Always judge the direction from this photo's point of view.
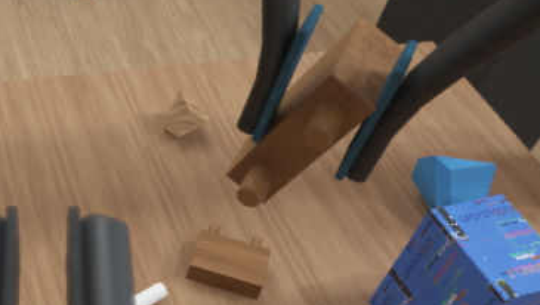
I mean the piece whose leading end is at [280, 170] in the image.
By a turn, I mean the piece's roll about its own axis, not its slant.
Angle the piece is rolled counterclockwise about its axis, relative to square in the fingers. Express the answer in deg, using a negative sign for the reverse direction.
-18

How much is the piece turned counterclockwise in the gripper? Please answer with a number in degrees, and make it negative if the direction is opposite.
-18

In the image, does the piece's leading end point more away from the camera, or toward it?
toward
